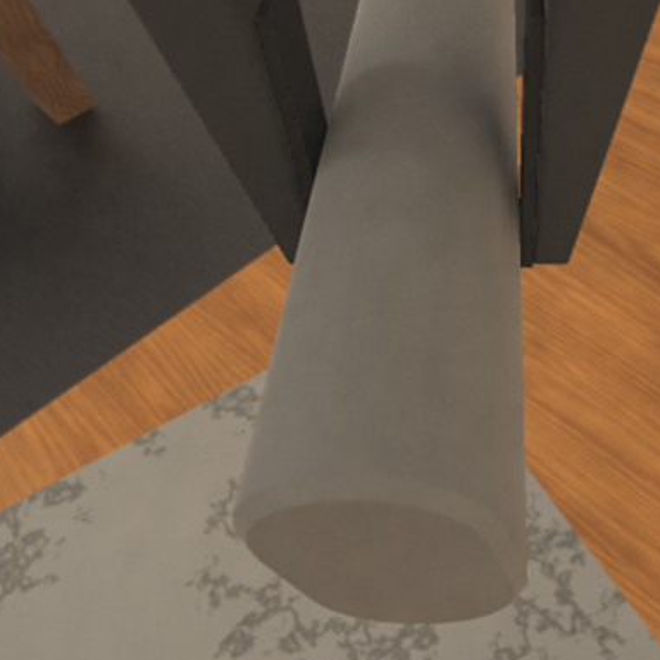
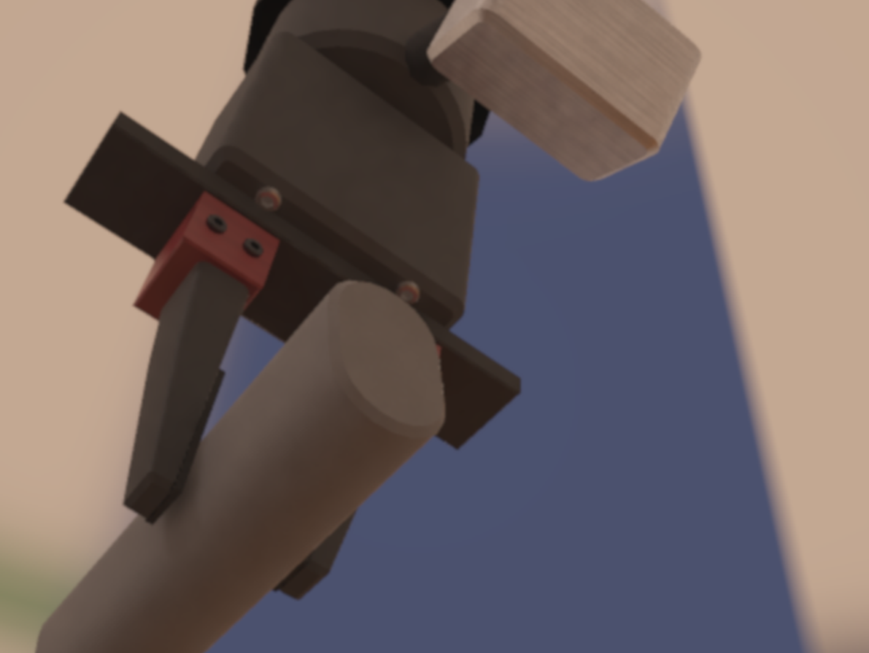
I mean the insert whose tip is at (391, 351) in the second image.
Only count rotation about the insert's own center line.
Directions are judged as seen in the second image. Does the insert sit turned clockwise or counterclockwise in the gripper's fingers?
Counterclockwise
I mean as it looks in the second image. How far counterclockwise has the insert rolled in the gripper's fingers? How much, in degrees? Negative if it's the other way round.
12
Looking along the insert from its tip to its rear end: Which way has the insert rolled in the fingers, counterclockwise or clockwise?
Counterclockwise
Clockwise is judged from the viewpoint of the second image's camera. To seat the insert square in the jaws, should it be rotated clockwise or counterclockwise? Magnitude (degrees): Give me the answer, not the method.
Clockwise, 12°
